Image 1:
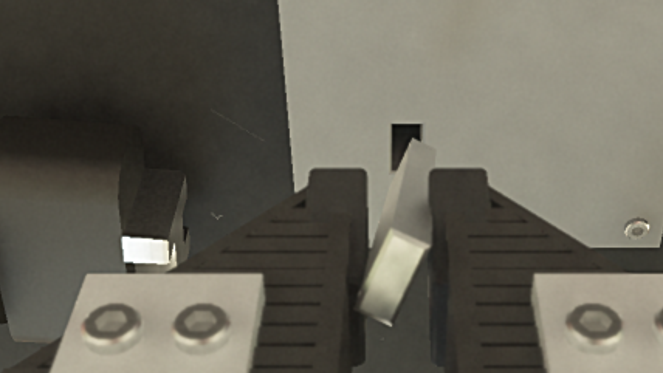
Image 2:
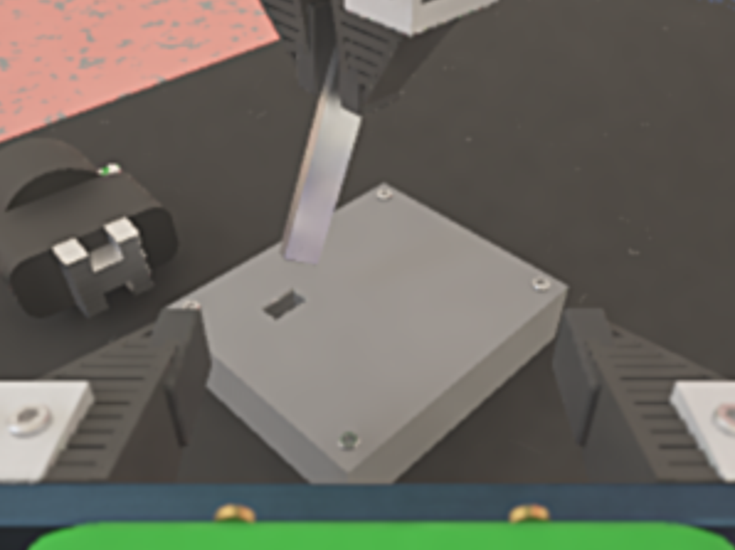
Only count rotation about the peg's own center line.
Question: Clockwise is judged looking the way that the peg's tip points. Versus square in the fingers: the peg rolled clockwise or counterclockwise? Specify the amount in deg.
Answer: clockwise, 24 degrees
